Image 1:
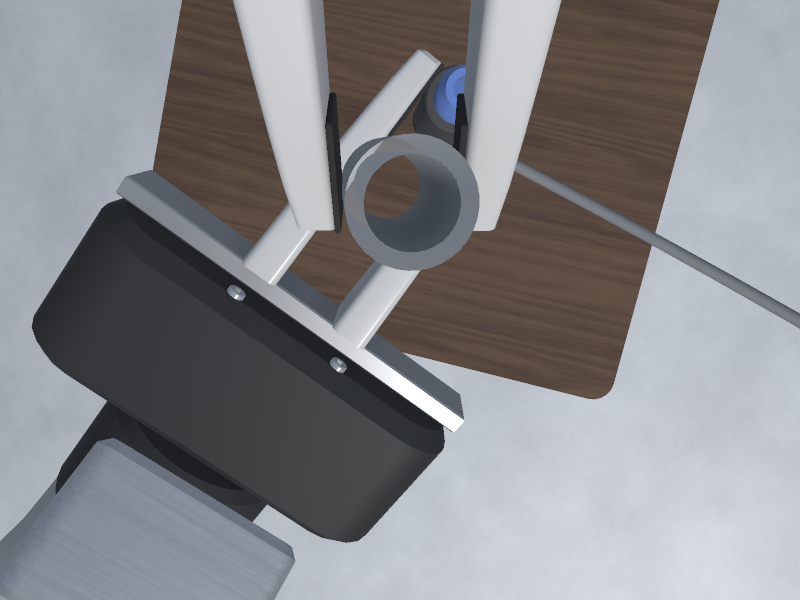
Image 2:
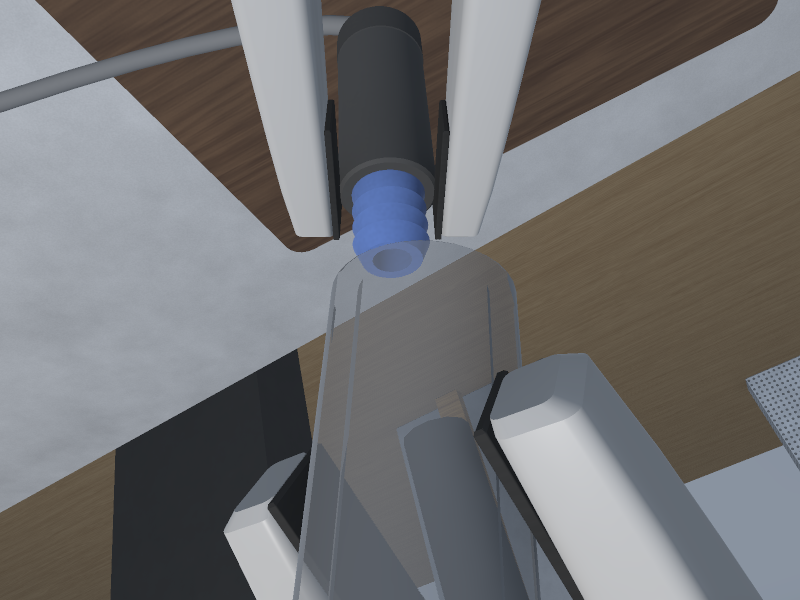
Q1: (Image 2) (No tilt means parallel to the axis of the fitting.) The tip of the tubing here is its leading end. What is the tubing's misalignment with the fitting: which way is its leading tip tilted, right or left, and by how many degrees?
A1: Right, 5 degrees

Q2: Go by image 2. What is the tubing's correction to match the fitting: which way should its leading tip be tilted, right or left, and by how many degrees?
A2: Left, 5 degrees

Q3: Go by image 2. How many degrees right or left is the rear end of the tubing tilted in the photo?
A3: 5° left.

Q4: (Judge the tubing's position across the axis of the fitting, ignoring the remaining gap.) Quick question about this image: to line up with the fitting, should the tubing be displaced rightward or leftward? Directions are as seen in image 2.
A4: It should be displaced leftward.

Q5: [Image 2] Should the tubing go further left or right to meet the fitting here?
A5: left

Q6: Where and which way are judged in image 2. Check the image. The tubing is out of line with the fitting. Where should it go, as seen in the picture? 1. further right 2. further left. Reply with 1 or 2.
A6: 2

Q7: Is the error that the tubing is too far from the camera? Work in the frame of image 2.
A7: No

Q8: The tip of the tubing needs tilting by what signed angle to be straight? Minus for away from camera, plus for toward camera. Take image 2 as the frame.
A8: +3°

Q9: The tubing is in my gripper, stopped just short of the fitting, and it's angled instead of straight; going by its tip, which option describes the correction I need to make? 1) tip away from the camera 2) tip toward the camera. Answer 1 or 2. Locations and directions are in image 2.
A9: 2

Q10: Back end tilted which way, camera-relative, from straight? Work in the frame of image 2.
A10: Toward the camera.
